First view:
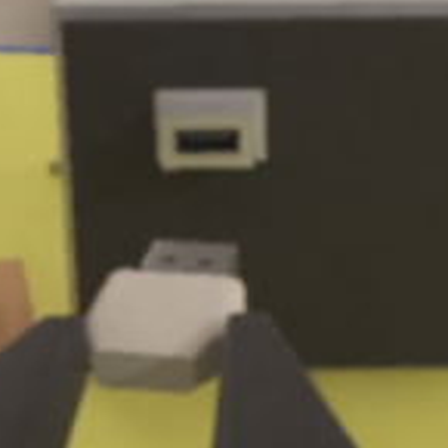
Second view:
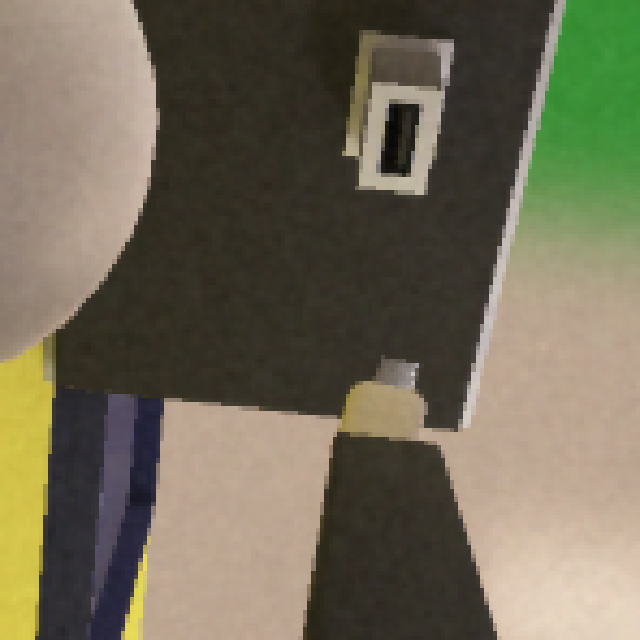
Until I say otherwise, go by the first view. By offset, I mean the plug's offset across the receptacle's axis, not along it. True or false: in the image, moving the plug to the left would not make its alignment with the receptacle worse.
True

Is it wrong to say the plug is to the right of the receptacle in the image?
No

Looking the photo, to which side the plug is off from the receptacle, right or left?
Right

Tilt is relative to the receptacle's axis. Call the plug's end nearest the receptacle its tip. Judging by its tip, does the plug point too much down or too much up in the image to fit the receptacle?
up

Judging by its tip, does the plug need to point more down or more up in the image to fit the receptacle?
down

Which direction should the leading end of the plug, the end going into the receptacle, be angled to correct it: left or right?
left

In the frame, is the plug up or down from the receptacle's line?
It's down from the line in the frame.

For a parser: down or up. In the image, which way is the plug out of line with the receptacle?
down
